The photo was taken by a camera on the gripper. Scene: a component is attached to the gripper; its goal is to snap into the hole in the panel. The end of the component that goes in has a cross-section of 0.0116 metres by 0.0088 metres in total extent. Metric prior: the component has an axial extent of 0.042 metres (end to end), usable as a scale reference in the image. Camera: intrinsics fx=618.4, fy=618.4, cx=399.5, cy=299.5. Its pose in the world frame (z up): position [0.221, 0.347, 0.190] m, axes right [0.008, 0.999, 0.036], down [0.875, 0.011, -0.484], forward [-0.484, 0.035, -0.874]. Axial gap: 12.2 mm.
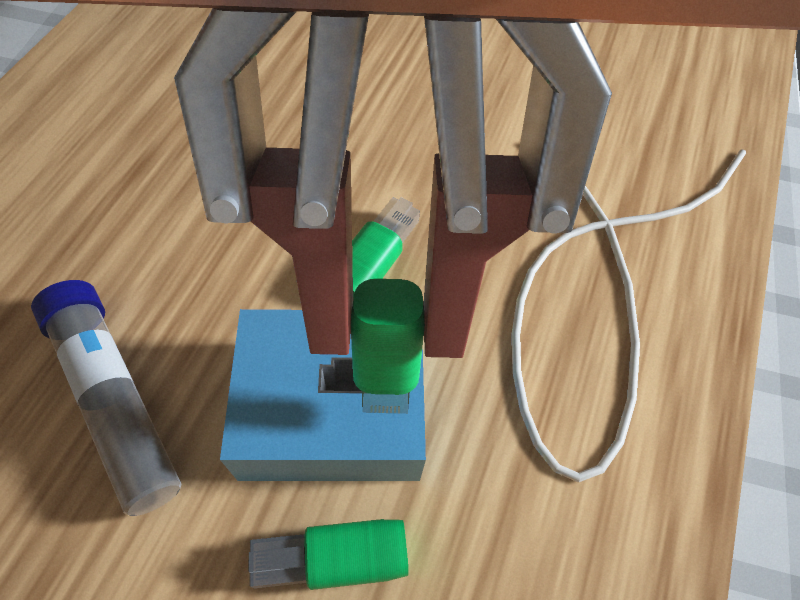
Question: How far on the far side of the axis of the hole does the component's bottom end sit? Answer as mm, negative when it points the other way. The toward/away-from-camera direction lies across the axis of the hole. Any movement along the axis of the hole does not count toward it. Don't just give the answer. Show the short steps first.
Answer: Tip at [385, 402], hole at [342, 378]
Gap along the axis ≈ 12.2 mm
Pushed straight in, it lands at [384, 417]
Its miss has a component of 40.8 px closer to the camera
Scale that way ≈ 3.39 px/mm
Offset = 40.8 / 3.39 = 12.0 mm
=> -12.0
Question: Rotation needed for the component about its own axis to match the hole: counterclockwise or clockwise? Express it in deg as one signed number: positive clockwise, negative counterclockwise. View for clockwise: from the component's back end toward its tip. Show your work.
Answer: Across its tip, its midline runs from [363, 401] to [407, 402]
Matched to the hole, that would run from [363, 402] to [407, 402]
So it's rolled about 1° clockwise
=> -1
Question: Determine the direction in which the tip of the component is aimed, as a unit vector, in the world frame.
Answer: [0.17, 0.00, -0.99]
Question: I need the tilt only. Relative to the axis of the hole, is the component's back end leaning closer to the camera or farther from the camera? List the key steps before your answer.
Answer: Tip at [385, 402]
30 mm back along its center line: [387, 335]
If it were straight, that would be at [387, 355]
The difference has a component of 20.9 px farther from the camera
At about 4.16 px/mm, that's 20.9 / 4.16 = 5.0 mm
Its back end leans asin(5.0 / 30) = 10° that way, so its tip points closer to the camera
=> Farther
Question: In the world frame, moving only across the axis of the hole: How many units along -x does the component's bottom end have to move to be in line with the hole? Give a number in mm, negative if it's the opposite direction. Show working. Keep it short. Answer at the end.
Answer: Move right ≈ -11.2 mm, along [-0.06, 1.00, 0.00]
Move farther from the camera ≈ 12.0 mm, along [-1.00, -0.06, 0.00]
x: -11.2 × -0.06 + 12.0 × -1.0 = -11.3 mm
=> 11.3
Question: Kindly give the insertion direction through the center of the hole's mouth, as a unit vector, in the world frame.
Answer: [0.00, 0.00, -1.00]
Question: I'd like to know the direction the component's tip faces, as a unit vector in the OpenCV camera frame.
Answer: [-0.03, 0.62, 0.78]
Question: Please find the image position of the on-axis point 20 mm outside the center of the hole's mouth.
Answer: [339, 349]
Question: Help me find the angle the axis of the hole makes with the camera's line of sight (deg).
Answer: 22
